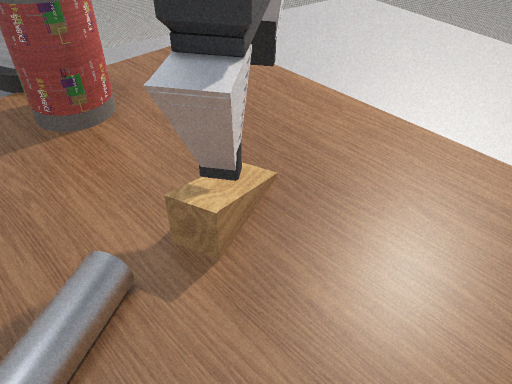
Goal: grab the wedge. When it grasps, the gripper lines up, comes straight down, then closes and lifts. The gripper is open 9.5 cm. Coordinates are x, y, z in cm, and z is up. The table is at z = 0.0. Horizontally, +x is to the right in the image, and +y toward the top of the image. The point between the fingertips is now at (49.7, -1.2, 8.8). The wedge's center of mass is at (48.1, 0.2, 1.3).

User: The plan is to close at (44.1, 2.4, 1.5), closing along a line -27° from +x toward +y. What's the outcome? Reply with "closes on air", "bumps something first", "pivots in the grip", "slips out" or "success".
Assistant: bumps something first
